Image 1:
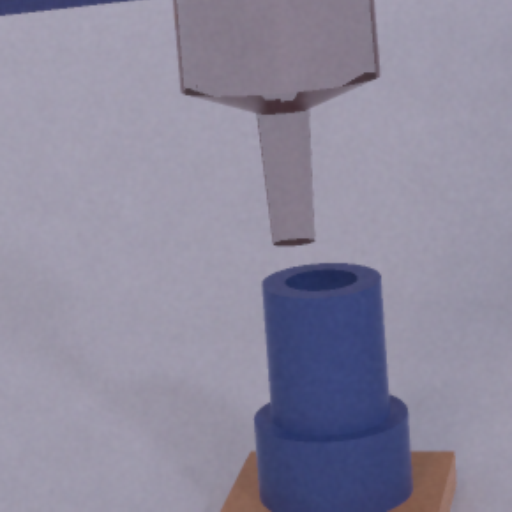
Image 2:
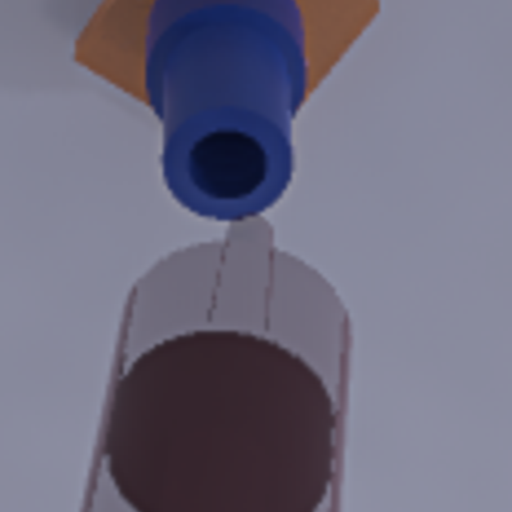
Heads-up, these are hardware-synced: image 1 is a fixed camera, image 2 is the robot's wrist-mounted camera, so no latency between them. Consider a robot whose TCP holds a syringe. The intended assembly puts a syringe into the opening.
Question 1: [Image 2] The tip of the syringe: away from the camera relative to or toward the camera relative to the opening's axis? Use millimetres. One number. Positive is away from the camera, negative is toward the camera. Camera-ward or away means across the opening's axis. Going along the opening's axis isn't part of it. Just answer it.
4.1
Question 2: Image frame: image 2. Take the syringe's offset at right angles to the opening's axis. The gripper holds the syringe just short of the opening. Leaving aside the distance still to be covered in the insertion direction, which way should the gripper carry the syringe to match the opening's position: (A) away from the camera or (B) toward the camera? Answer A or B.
B
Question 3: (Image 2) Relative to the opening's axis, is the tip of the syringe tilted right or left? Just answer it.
Right
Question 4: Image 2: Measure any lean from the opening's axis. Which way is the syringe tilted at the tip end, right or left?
Right
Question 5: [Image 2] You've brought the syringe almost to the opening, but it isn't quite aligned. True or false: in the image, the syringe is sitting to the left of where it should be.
False
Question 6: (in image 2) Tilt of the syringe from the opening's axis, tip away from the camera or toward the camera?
Away
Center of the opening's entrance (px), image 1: (321, 280)
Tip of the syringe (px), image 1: (293, 242)
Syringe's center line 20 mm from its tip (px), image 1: (278, 60)
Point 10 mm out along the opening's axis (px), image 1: (315, 192)
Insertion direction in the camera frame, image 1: [0.07, 0.99, 0.10]
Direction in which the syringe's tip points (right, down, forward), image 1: [0.08, 1.00, 0.00]
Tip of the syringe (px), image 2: (250, 232)
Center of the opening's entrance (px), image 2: (227, 165)
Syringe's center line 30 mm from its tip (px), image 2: (224, 426)
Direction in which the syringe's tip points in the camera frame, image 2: [0.08, -0.76, 0.64]
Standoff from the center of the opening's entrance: 5.6 mm
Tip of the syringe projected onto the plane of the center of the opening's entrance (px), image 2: (249, 199)
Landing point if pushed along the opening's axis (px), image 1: (297, 291)
